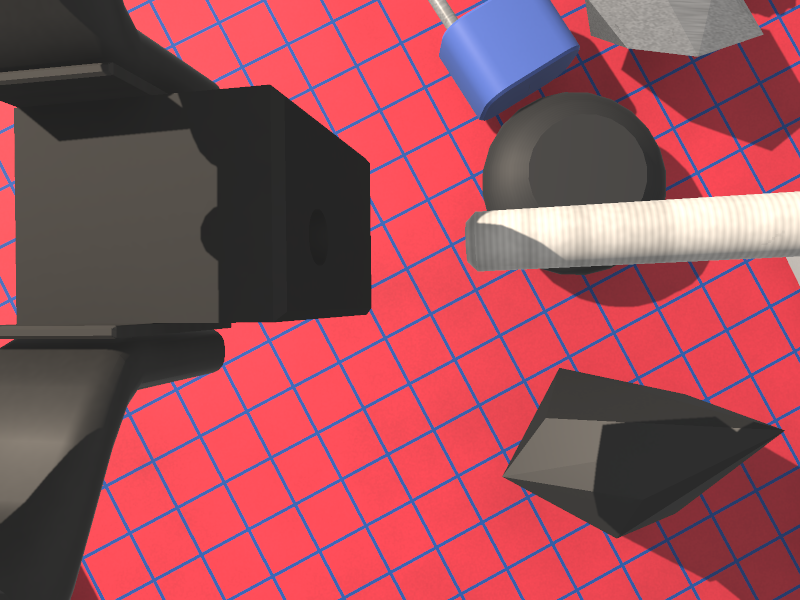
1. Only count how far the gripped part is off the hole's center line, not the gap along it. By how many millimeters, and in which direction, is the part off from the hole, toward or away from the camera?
2.8 mm toward the camera

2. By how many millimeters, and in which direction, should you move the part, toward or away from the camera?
2.8 mm away from the camera

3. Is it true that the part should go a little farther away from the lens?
Yes

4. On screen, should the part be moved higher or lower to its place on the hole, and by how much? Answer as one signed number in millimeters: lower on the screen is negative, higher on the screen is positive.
+1.0 mm

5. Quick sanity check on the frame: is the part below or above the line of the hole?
Below

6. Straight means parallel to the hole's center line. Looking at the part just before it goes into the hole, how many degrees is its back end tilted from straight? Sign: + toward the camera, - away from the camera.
-3°

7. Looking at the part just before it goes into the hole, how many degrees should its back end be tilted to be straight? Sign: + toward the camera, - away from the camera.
+3°

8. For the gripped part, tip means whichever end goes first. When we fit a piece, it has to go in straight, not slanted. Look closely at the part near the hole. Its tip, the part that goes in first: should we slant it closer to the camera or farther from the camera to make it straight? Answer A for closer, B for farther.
B
